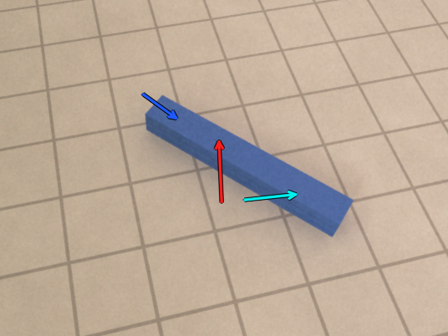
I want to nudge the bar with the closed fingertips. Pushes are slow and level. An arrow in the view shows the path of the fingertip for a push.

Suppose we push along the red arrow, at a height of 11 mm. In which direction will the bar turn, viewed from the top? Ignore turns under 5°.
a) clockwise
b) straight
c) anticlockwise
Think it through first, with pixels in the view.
The push goes from [221, 201] to [219, 141].
In the view, it goes mostly up.
The center of mass is at [243, 162].
The push's line passes left of the center of mass.
Pushing up, left of the center of mass, turns it clockwise.
Answer: a
